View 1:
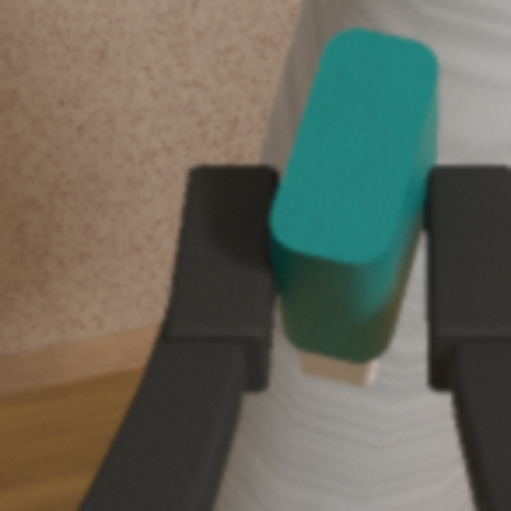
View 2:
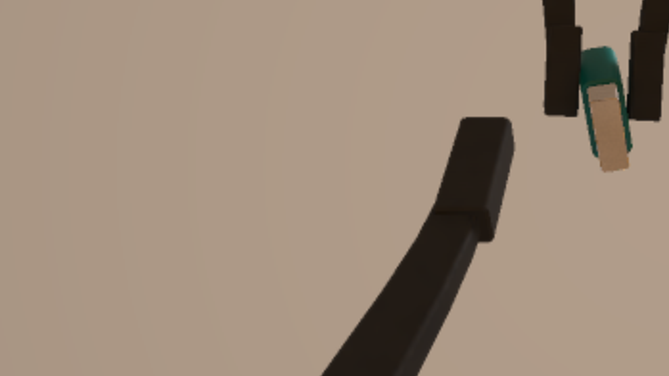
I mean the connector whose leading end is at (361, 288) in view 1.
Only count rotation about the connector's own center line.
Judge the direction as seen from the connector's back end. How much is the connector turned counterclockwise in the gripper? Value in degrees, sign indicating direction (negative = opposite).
-14
